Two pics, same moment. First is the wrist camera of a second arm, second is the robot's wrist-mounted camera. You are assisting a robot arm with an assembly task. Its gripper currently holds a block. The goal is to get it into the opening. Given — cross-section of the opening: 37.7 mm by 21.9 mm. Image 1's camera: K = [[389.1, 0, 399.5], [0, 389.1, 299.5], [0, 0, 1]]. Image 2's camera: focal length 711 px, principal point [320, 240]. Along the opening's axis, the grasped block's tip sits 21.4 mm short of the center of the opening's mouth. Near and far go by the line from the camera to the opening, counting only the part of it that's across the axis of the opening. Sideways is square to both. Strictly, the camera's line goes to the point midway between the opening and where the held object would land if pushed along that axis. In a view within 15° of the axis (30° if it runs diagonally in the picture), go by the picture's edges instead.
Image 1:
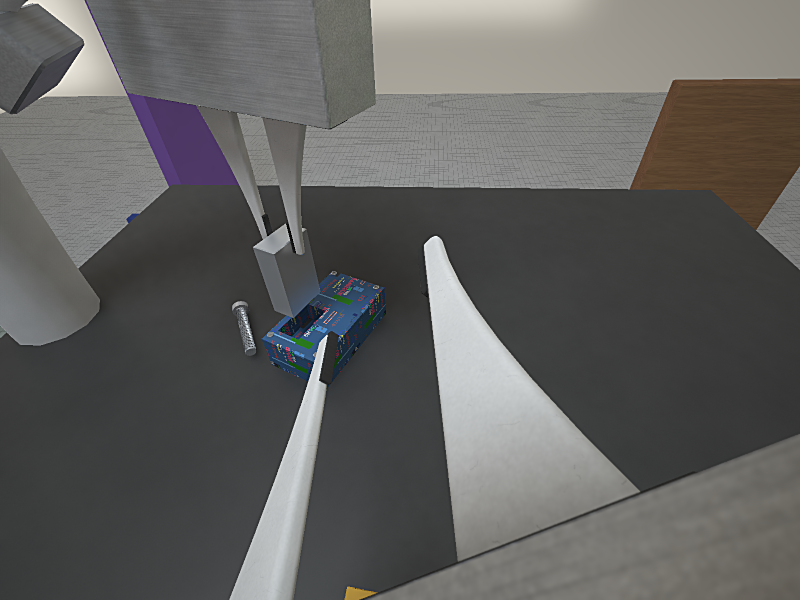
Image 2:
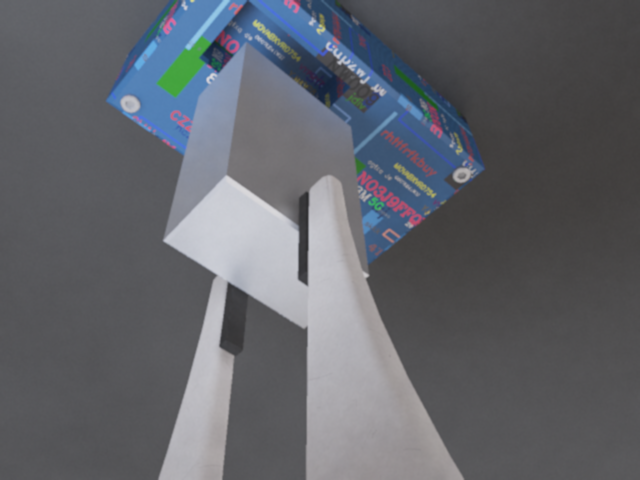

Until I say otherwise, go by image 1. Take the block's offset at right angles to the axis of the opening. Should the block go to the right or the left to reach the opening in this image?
The left

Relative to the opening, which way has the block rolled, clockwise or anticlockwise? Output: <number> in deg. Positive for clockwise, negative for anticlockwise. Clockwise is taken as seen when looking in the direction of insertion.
0

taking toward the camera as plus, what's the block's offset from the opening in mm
-0.7 mm

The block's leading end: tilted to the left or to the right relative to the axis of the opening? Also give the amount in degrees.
0 deg
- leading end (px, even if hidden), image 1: [298, 301]
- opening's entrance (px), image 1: [302, 320]
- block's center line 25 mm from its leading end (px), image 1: [291, 277]
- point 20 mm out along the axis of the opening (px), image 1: [297, 303]
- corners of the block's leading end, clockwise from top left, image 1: [276, 310], [302, 286], [319, 292], [293, 317]
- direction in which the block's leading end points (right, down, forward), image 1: [0.03, 0.74, 0.67]
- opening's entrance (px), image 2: [275, 72]
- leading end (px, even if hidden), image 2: [276, 110]
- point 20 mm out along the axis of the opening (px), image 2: [273, 105]
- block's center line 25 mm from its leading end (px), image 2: [273, 160]
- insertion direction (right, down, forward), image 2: [-0.02, -0.61, 0.79]
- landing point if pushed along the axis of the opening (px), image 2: [278, 75]
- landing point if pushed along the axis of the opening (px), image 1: [303, 319]
